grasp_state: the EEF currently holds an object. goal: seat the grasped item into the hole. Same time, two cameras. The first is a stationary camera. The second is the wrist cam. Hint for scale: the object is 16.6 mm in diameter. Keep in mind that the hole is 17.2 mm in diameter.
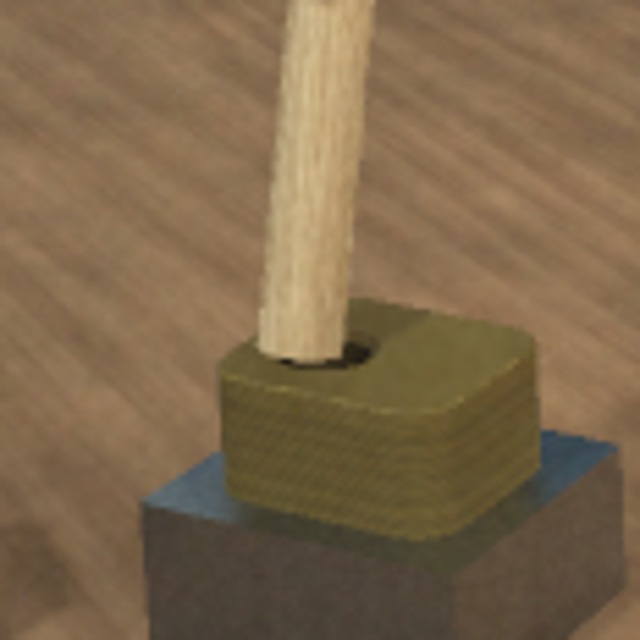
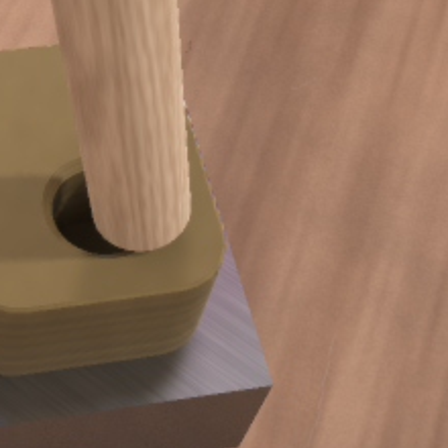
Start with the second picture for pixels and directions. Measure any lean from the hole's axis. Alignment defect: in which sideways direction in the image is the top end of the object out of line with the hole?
Left

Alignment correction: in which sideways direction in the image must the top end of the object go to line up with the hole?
Right

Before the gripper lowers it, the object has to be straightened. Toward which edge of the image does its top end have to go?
Right

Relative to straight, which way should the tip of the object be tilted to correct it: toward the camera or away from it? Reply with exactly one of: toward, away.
toward

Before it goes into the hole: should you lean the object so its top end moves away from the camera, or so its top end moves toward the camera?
away

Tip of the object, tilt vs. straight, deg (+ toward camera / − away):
-3°

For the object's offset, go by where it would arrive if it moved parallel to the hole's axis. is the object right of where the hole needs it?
yes
